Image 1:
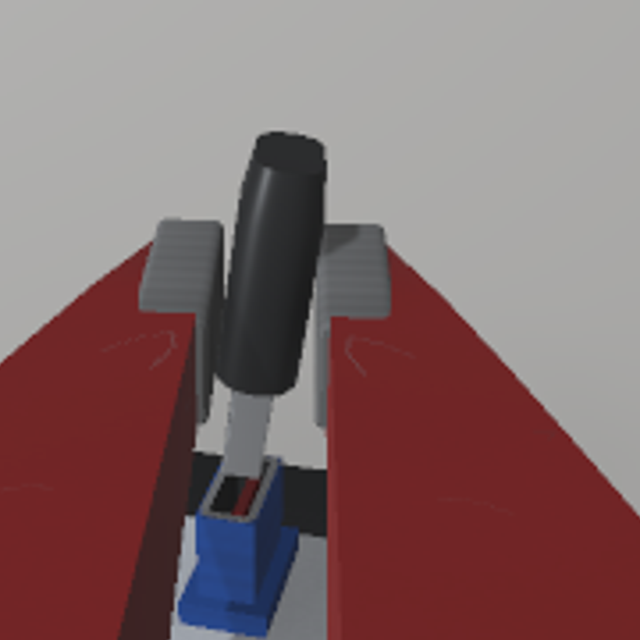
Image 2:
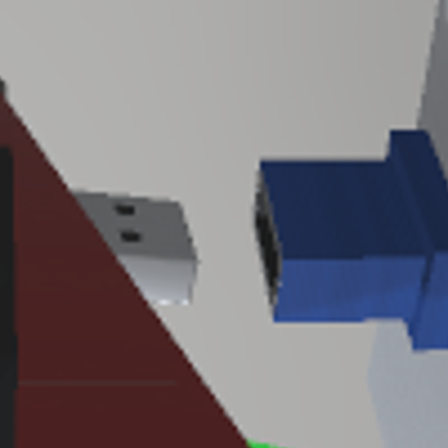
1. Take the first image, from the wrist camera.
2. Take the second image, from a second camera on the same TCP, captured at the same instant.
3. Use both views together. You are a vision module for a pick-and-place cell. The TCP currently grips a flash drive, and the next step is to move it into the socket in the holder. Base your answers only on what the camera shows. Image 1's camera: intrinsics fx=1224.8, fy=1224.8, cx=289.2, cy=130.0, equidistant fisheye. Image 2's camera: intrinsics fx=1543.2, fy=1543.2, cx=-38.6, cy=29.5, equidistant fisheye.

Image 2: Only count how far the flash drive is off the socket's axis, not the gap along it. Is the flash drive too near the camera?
Yes

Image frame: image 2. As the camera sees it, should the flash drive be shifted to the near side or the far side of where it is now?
the far side

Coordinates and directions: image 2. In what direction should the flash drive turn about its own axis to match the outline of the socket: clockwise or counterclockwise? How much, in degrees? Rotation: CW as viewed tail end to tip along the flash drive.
12 degrees clockwise

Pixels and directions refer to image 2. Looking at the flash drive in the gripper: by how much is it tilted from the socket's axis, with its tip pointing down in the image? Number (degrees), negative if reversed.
6

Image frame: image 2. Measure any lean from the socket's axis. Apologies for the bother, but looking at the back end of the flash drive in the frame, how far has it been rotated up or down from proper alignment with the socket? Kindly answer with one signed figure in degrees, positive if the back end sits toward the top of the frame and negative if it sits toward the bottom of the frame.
+6°

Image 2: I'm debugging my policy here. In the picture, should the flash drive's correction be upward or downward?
Upward
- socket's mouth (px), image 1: (240, 485)
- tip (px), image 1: (243, 447)
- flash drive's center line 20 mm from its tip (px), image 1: (266, 304)
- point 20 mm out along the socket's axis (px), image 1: (240, 348)
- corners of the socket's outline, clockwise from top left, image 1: (234, 456), (271, 461), (247, 517), (208, 511)
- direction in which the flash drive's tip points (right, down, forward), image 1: [-0.15, 0.92, 0.35]
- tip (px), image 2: (185, 251)
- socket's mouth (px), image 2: (266, 239)
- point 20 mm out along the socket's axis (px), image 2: (50, 240)
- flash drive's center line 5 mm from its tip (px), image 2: (130, 246)
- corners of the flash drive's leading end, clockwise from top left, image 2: (181, 200), (199, 261), (189, 306), (172, 243)
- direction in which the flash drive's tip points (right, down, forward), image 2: [0.99, 0.12, 0.05]
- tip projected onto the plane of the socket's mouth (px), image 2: (272, 250)
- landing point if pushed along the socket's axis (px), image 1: (243, 500)
